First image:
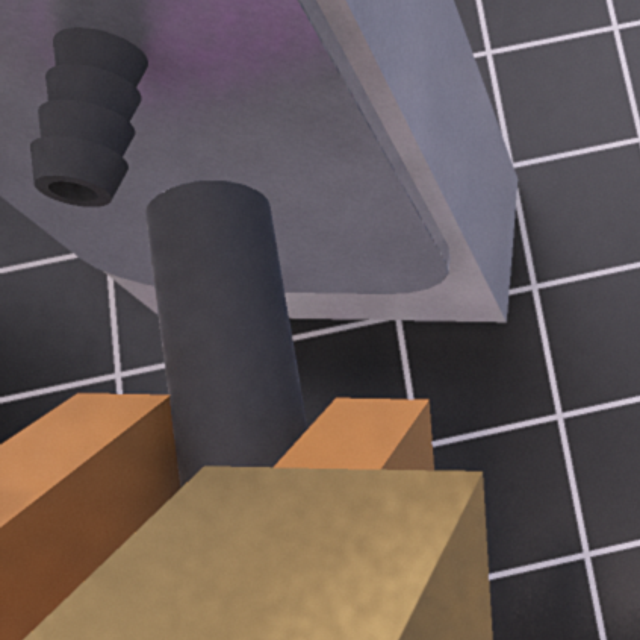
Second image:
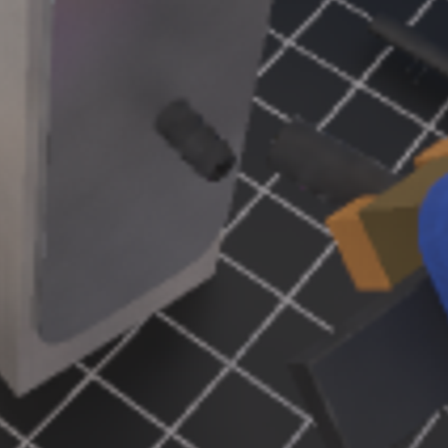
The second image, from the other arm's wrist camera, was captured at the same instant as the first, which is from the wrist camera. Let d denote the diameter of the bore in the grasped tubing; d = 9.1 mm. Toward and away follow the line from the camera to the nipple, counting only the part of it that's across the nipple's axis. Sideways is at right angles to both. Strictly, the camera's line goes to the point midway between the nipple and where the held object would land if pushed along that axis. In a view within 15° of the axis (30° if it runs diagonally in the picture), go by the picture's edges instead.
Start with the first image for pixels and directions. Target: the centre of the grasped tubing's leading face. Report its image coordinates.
(208, 209)

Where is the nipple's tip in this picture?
(73, 191)

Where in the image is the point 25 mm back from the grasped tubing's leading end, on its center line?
(244, 448)

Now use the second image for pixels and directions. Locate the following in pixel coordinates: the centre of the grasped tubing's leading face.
(281, 141)

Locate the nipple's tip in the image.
(222, 169)

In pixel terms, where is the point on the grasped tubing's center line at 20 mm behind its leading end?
(370, 192)

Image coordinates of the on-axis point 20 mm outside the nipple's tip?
(292, 240)

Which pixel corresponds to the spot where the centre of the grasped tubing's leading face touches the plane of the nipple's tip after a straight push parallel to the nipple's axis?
(275, 135)

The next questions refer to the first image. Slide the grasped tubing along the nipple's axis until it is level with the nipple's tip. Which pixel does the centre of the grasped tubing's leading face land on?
(211, 194)

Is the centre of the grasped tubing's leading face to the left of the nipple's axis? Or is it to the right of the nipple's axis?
Right

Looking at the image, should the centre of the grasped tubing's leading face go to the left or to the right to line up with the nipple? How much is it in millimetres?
Left, 11.9 mm

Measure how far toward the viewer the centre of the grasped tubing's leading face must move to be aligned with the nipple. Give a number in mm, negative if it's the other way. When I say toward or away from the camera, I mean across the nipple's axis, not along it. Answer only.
-6.6

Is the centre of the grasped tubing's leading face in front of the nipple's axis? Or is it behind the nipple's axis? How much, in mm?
In front, 6.6 mm

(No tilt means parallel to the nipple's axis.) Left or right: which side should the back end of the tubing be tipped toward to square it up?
Left

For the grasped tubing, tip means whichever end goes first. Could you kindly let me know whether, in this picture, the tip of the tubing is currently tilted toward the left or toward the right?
The tip is tilted toward the left.

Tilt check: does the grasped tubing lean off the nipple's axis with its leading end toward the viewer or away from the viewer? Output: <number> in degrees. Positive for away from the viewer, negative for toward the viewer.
9

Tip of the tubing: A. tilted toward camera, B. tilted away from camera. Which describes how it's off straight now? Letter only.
B
